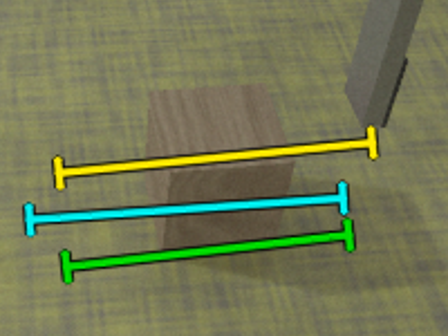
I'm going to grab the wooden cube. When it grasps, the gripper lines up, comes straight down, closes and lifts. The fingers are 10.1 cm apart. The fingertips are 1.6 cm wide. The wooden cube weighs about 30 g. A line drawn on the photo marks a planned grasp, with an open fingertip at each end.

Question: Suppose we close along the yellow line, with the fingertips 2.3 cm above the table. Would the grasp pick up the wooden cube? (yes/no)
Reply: yes
